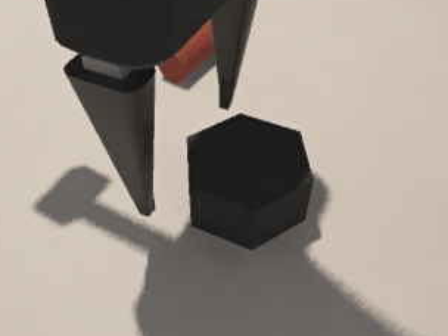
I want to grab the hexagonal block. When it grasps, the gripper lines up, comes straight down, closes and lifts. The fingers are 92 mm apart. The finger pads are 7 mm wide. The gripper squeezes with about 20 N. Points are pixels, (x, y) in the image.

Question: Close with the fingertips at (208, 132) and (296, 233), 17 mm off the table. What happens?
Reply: It's held firmly, and lifts cleanly.
